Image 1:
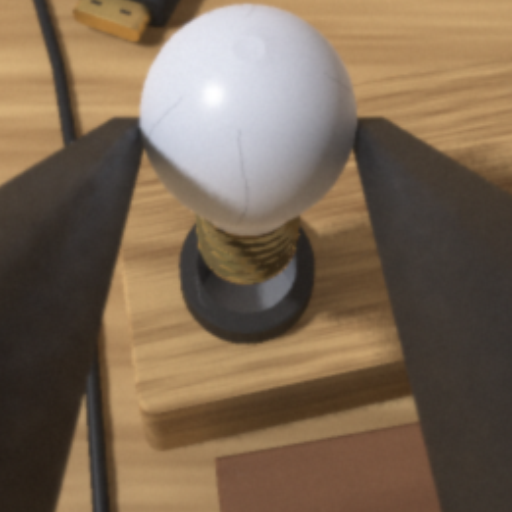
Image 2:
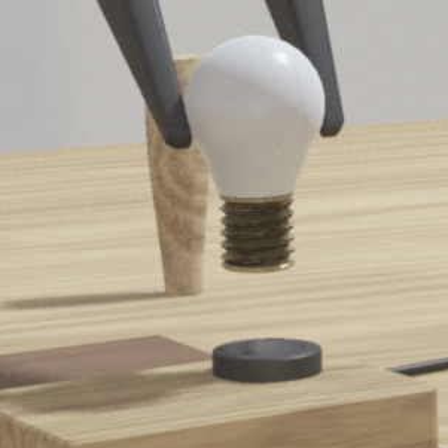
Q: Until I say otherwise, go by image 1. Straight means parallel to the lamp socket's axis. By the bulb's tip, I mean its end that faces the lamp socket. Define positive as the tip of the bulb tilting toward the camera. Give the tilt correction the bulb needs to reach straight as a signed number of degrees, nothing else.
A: -2
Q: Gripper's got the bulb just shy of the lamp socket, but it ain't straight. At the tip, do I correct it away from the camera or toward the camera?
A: Away
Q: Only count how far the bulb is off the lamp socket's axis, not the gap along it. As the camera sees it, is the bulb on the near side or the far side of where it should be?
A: the near side
